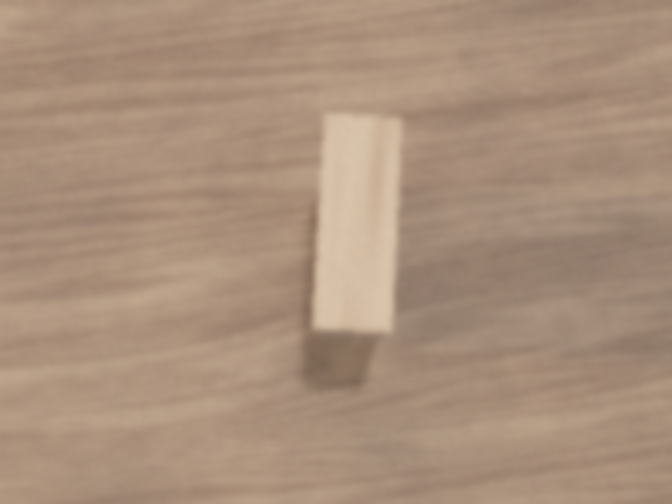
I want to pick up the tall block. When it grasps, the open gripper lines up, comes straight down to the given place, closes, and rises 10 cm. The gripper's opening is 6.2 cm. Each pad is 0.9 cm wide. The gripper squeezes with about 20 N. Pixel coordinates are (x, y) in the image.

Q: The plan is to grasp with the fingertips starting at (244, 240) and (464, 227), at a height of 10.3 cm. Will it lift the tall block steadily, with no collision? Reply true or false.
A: true
